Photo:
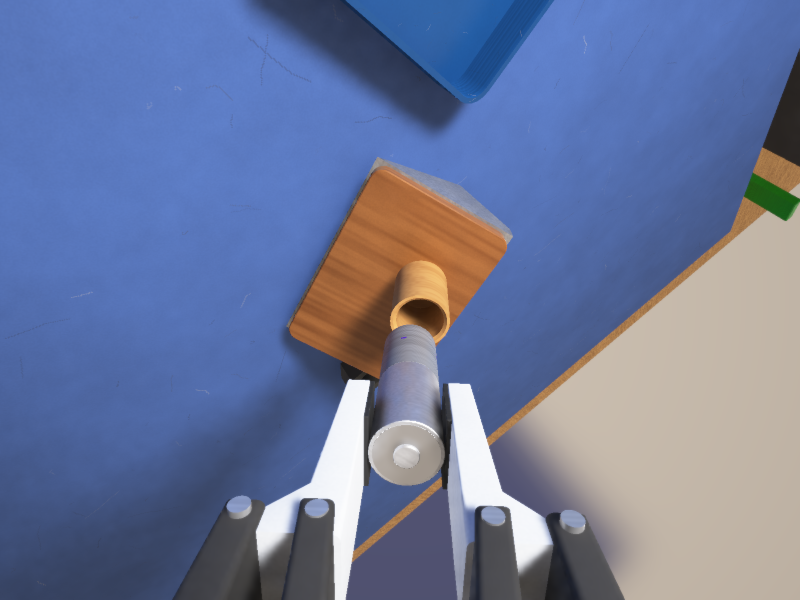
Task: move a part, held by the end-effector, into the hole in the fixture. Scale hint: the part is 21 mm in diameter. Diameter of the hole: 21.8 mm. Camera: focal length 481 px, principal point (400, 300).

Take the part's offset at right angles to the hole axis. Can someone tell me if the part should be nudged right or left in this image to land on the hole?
It should be nudged right.
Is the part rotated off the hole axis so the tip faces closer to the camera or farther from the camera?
farther
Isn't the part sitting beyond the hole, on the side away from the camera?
No
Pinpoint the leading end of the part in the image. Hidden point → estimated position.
(409, 347)
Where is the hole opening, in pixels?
(419, 321)
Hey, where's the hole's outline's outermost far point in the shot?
(419, 342)
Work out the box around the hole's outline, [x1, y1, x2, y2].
[396, 300, 444, 341]
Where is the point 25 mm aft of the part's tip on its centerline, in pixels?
(409, 376)
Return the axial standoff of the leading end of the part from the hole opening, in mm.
22.8
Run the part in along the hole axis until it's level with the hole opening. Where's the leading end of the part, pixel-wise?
(411, 319)
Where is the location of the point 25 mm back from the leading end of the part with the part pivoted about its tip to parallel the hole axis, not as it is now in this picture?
(407, 386)
